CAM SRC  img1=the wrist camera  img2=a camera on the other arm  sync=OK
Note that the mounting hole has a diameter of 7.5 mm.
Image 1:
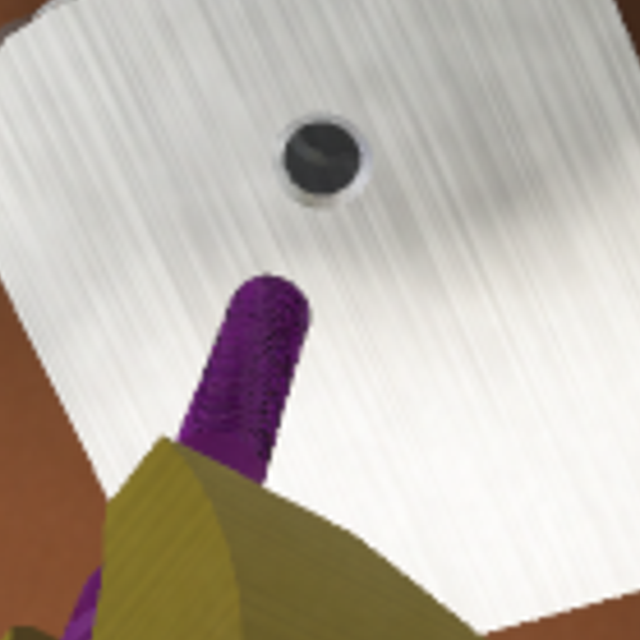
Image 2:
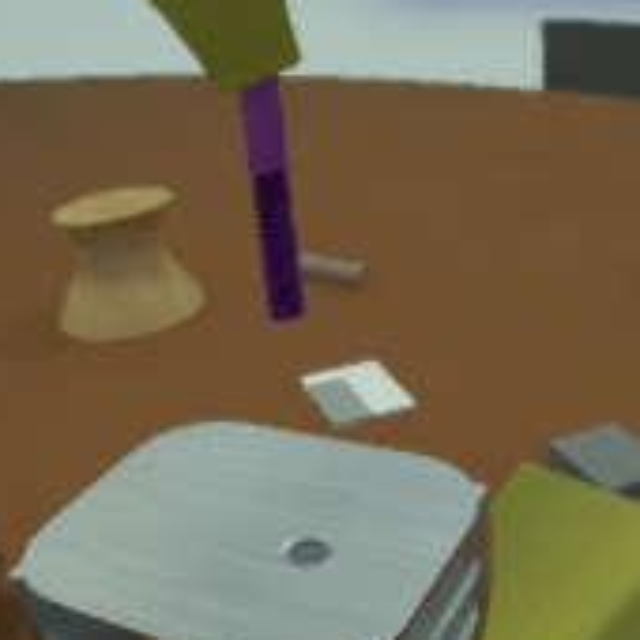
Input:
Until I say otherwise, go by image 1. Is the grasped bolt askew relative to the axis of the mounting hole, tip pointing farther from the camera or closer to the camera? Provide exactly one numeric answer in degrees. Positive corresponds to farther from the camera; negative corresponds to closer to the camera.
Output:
-5
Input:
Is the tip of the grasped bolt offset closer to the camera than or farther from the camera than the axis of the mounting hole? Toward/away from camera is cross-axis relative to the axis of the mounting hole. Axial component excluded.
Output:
closer
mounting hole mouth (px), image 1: (321, 161)
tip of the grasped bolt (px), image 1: (270, 310)
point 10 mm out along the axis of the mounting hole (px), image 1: (313, 192)
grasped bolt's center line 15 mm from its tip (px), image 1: (236, 411)
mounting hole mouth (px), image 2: (308, 548)
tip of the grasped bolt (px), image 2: (287, 315)
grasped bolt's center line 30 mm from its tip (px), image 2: (262, 118)
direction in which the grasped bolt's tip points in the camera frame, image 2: [0.10, 0.90, 0.43]
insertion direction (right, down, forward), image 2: [0.09, 0.85, 0.51]
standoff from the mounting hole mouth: 44.5 mm
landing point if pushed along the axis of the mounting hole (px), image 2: (317, 551)
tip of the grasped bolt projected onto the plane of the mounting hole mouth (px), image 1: (315, 143)
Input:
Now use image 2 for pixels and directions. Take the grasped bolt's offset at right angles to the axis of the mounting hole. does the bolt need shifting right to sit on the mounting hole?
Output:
no
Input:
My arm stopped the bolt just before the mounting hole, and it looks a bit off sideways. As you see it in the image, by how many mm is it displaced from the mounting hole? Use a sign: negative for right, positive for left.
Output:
-1.5 mm
